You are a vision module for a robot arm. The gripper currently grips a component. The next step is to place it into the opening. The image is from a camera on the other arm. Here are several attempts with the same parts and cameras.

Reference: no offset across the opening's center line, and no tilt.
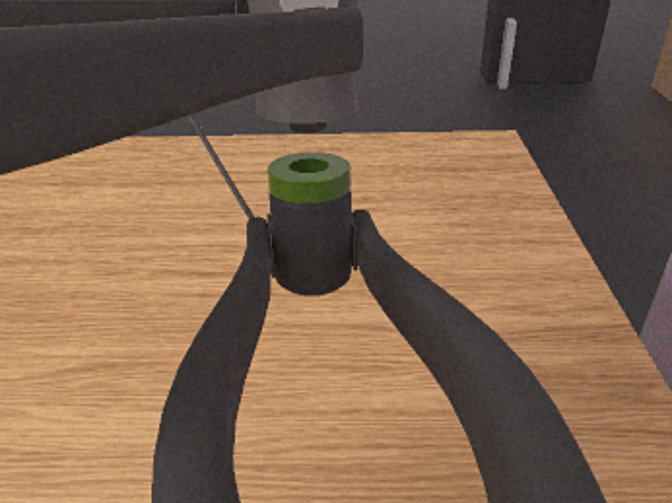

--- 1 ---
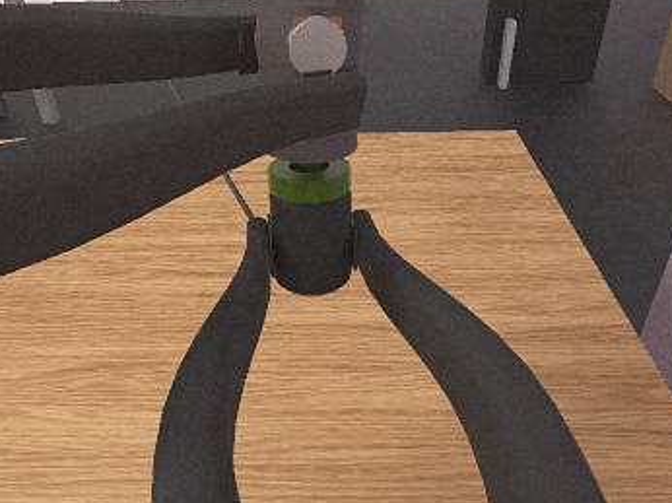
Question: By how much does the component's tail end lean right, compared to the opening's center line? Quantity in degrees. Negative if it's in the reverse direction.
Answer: 3
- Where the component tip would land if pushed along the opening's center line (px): [307, 167]
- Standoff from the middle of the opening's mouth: 2.7 mm

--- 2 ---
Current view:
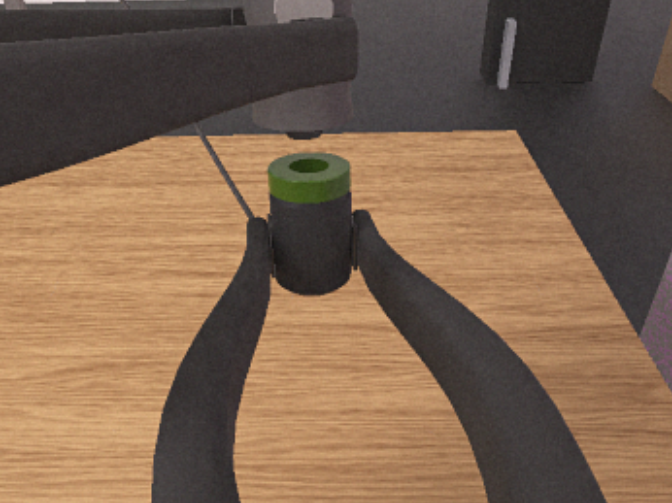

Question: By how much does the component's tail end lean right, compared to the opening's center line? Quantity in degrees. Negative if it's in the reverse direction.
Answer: 0
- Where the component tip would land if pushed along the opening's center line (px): [305, 164]
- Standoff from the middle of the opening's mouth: 9.5 mm

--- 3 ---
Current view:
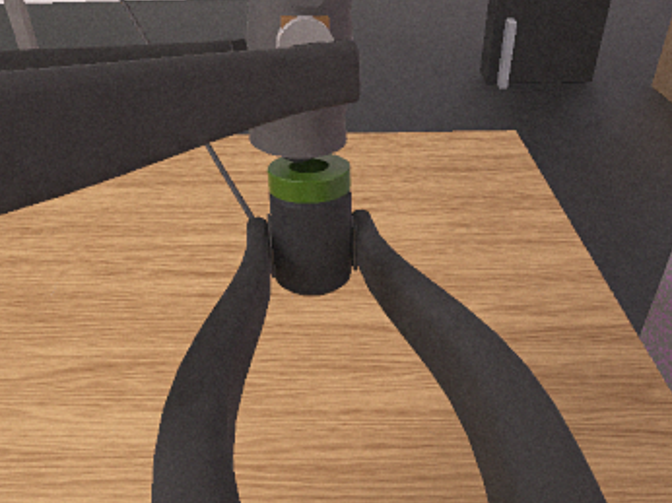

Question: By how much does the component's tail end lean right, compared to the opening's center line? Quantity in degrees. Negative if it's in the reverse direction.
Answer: 3
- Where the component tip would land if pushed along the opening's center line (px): [298, 161]
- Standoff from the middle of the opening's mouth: 2.3 mm

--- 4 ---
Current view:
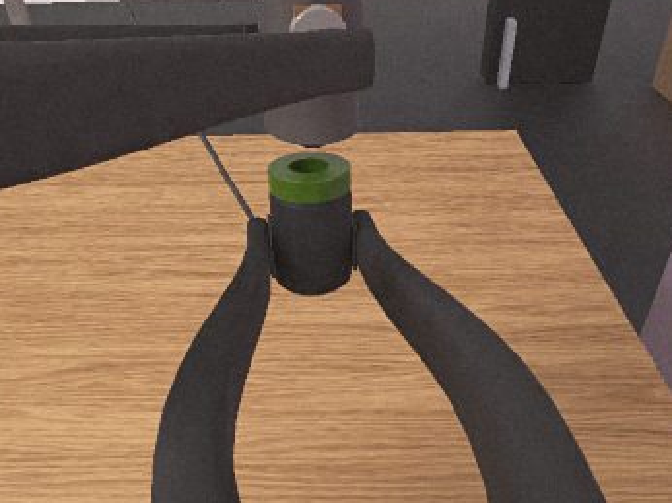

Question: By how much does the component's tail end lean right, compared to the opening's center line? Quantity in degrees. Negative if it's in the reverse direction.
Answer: 1
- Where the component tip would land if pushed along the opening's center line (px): [313, 156]
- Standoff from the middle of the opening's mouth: 5.2 mm

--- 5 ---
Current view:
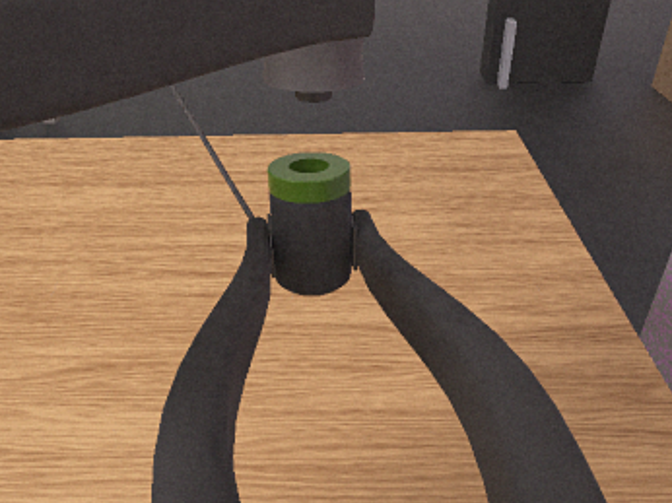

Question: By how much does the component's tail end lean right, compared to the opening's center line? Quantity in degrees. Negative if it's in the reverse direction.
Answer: 1
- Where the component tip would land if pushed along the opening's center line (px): [315, 160]
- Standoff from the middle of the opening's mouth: 19.6 mm

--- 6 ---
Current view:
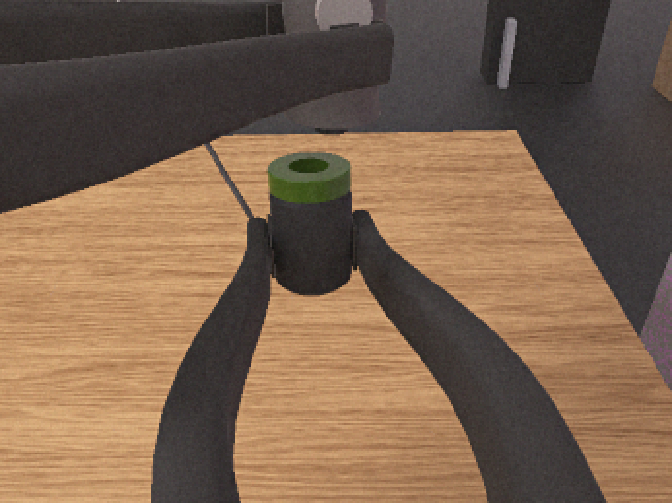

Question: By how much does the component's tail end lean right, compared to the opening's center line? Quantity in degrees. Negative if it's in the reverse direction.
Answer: 3
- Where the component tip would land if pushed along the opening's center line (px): [331, 156]
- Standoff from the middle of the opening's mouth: 9.0 mm
